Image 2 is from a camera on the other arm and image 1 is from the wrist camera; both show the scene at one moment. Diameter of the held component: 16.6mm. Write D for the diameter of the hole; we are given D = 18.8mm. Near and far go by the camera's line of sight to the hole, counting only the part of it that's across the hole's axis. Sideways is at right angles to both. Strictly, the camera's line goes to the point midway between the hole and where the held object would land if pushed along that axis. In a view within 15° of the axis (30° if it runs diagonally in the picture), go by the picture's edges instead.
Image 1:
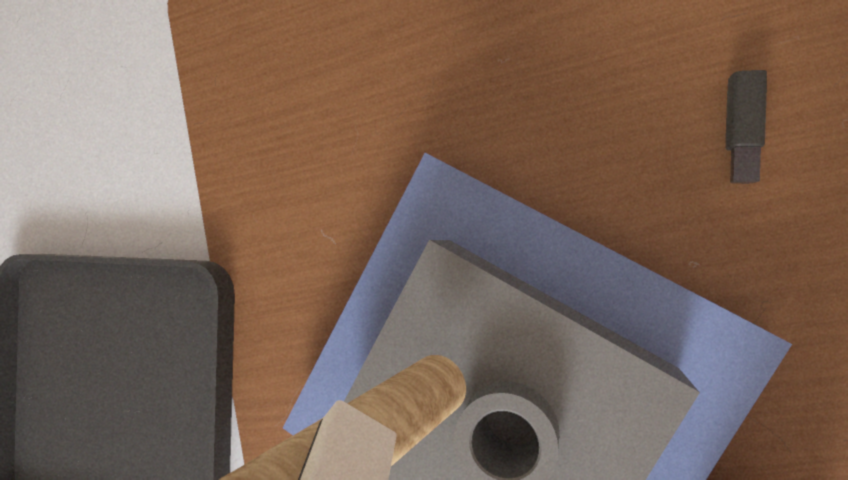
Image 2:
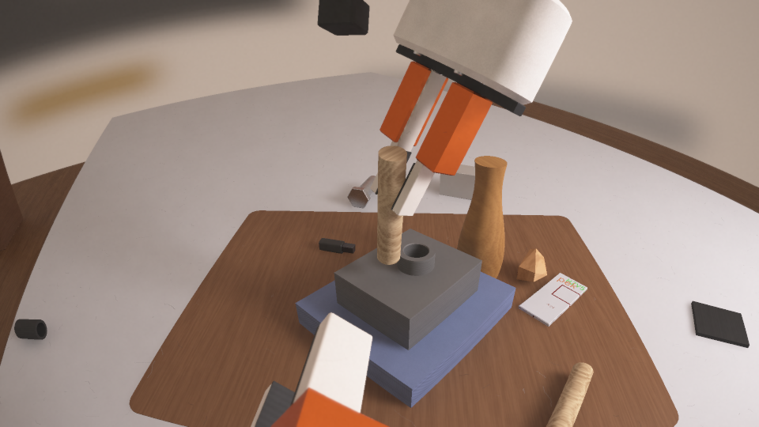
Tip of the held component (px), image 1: (438, 383)
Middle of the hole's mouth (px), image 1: (504, 445)
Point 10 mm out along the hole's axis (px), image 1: (500, 459)
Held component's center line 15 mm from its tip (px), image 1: (412, 402)
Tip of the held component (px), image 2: (388, 256)
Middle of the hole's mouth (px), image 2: (416, 250)
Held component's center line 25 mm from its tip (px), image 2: (389, 230)
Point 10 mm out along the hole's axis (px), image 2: (416, 238)
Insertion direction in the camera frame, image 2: [0.02, 0.88, 0.47]
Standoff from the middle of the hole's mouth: 4.0 mm
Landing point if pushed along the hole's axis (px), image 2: (388, 260)
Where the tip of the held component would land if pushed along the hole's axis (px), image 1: (441, 380)
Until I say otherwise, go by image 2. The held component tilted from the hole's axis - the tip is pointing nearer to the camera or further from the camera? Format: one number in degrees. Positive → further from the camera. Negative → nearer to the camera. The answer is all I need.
13
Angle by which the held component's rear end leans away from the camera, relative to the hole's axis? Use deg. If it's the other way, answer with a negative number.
-13
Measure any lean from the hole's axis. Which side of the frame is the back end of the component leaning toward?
Right
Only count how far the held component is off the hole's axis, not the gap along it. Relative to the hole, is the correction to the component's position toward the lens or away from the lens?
Away from the lens
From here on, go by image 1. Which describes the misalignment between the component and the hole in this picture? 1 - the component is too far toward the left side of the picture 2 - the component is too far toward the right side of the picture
1
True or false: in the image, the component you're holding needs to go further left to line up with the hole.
False
